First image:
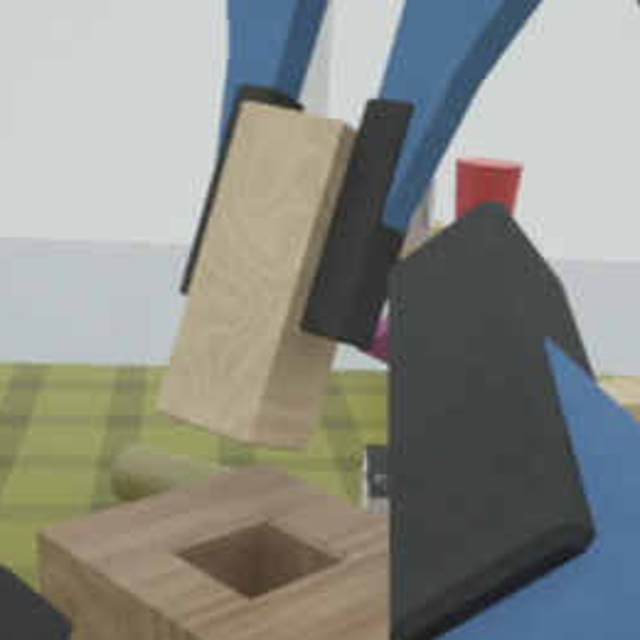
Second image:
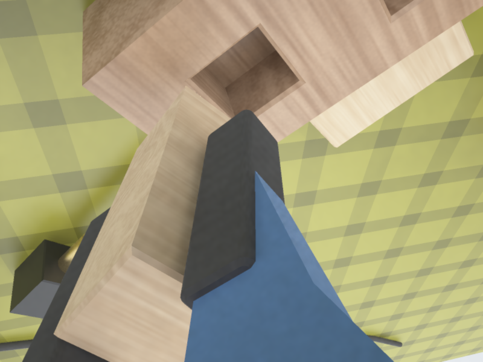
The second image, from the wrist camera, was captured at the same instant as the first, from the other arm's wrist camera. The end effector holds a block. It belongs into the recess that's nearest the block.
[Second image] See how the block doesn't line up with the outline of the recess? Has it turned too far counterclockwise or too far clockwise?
counterclockwise
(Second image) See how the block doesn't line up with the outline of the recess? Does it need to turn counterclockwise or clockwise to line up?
clockwise
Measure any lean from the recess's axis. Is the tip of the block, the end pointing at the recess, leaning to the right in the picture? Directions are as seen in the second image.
Yes
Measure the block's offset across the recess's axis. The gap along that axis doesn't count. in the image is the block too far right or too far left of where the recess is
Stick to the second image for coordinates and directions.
too far left
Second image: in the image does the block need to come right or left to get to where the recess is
right
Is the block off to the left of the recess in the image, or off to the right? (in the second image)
It's off to the left.
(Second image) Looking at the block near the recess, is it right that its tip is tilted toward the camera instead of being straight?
No
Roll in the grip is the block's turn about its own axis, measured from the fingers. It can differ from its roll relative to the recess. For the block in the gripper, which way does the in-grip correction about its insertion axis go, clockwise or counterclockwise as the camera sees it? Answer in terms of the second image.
clockwise
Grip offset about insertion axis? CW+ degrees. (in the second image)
-13°
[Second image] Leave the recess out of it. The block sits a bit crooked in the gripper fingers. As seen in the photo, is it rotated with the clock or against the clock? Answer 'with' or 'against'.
against
